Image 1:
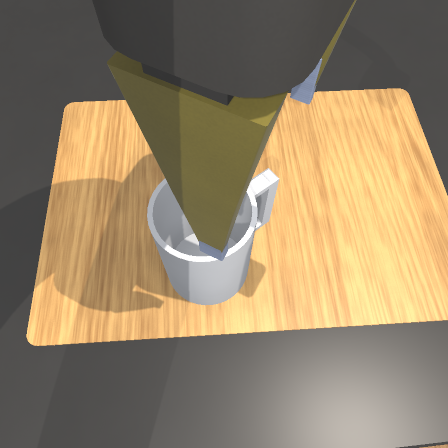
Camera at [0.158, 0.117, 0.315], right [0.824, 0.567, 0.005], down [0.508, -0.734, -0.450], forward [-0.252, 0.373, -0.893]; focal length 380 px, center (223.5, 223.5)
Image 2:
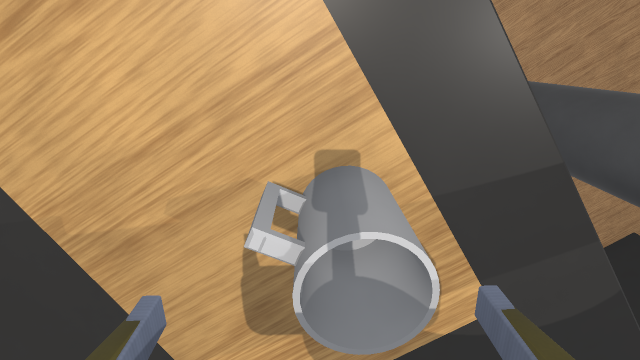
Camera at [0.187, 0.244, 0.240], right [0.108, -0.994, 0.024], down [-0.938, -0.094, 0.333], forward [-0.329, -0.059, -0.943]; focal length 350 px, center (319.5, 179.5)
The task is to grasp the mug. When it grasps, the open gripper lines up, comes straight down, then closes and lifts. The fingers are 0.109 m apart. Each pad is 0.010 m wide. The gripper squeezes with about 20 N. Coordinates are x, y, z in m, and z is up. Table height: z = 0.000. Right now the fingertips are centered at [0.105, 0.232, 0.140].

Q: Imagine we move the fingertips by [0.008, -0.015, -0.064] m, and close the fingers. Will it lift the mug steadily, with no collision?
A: No.

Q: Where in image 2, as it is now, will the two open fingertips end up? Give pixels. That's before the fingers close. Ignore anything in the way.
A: [242, 215] and [453, 209]

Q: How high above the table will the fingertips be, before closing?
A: 0.076 m
